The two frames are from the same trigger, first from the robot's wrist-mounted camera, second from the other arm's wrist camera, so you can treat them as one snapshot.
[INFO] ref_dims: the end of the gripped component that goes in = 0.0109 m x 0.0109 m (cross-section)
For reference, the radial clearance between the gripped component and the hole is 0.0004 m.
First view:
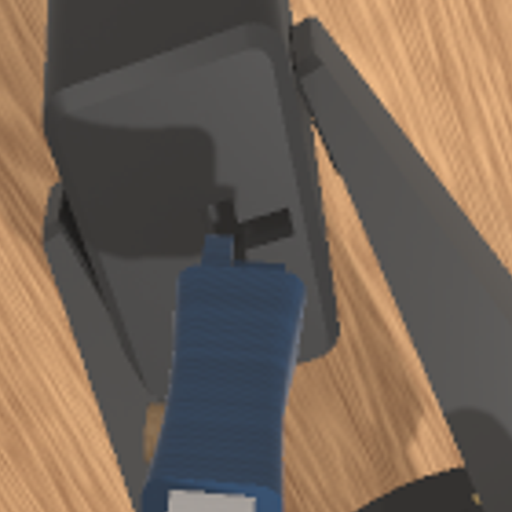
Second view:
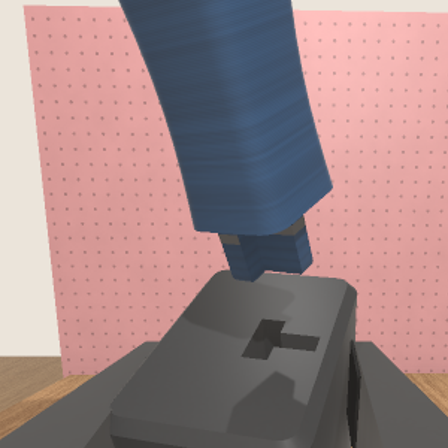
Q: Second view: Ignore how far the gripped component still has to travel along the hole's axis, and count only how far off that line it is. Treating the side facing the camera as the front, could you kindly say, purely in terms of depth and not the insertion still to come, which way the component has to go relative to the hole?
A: Toward the front

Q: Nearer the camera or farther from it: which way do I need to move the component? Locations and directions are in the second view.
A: Nearer the camera.

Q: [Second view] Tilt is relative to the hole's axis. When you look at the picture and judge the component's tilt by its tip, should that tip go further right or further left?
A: The tip should go further left.

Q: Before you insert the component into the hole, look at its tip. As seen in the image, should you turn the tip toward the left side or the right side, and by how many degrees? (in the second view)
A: The left side, 10 degrees

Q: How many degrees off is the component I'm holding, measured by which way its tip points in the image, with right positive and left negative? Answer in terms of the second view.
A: 10°

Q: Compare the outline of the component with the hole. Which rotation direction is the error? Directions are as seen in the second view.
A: Clockwise

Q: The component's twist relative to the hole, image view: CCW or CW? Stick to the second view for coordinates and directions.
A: CW

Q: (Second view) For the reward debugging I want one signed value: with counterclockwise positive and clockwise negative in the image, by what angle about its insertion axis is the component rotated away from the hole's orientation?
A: -17°
